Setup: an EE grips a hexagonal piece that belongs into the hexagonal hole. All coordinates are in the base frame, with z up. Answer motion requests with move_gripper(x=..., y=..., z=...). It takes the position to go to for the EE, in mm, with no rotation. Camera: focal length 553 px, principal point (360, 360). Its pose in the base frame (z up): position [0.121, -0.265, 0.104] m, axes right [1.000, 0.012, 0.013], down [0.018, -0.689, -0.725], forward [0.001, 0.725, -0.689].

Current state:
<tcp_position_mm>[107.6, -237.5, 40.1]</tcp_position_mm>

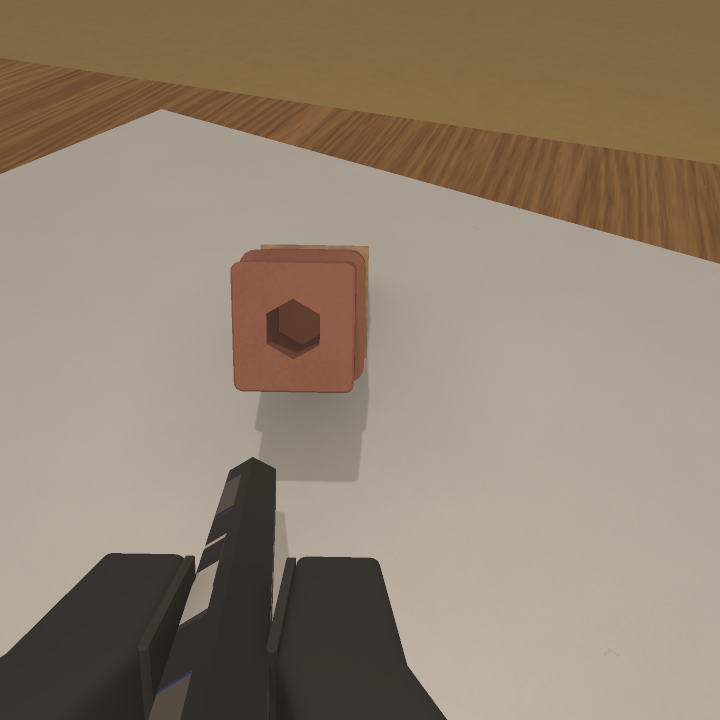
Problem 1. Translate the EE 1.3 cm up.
move_gripper(x=107.6, y=-237.5, z=53.1)

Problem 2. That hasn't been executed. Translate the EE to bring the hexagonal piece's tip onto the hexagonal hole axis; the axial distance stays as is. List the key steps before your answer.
Now at [107.6, -237.5, 40.1]
Move by [7.8, 15.7, 25.4]
x: 107.6 + 7.8 = 115.4
y: -237.5 + 15.7 = -221.8
z: 40.1 + 25.4 = 65.5
Answer: move_gripper(x=115.4, y=-221.8, z=65.5)
